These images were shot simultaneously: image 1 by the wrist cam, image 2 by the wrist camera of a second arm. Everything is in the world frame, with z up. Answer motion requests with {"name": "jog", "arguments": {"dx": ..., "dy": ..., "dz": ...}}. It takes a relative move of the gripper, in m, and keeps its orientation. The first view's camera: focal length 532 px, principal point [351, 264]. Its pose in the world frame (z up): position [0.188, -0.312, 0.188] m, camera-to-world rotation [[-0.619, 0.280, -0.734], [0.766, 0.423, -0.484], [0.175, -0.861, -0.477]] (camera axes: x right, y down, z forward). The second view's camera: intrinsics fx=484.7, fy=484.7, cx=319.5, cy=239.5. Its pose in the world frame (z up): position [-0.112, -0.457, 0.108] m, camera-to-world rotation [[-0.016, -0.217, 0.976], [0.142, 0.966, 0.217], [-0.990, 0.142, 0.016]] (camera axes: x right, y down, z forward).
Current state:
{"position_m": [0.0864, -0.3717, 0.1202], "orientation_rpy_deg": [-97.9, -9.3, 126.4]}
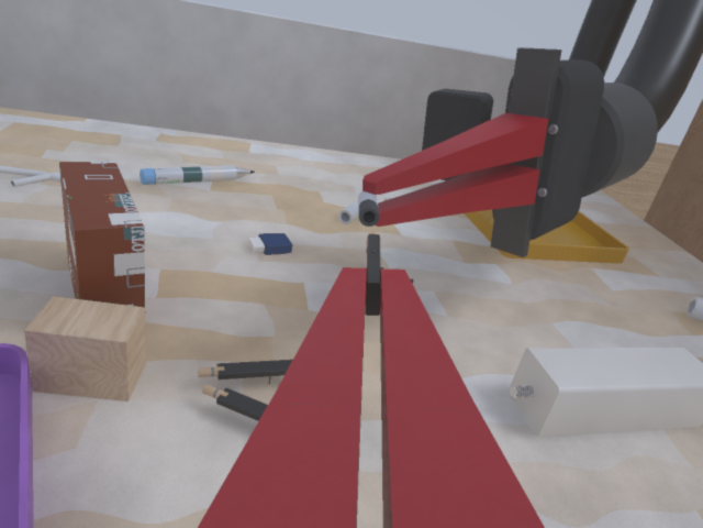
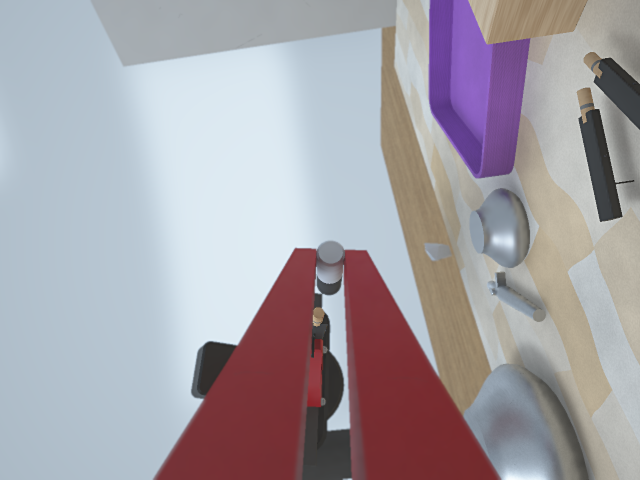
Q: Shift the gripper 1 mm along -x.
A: {"name": "jog", "arguments": {"dx": -0.0010, "dy": 0.0000, "dz": 0.0000}}
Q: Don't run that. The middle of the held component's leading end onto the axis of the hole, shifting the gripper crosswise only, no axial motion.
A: {"name": "jog", "arguments": {"dx": 0.0001, "dy": 0.0003, "dz": -0.0031}}
